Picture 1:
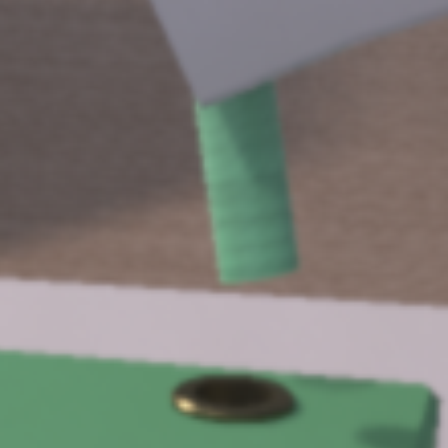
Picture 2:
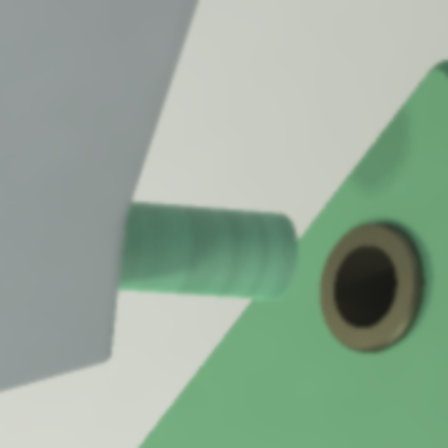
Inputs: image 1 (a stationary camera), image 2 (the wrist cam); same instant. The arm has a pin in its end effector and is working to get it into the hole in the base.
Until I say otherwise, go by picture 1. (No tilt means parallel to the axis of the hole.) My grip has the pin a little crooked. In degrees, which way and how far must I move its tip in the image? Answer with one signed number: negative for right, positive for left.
12°

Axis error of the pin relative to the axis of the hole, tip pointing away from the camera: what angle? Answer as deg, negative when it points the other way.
-10

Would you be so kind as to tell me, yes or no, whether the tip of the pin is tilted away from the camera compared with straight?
No

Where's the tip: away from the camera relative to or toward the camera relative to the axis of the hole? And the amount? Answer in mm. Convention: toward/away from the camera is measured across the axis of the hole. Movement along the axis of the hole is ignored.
Toward, 0.2 mm
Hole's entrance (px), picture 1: [233, 393]
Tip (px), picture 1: [260, 274]
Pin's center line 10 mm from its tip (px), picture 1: [248, 186]
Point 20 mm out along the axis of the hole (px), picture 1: [244, 224]
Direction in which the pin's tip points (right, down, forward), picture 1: [0.17, 0.95, 0.26]
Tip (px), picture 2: [277, 256]
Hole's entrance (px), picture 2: [364, 286]
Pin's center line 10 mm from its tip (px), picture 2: [186, 250]
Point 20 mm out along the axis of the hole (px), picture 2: [223, 265]
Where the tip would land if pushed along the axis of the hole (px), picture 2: [376, 272]
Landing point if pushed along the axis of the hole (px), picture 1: [252, 394]

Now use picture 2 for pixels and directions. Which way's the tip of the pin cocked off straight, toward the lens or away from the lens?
Toward
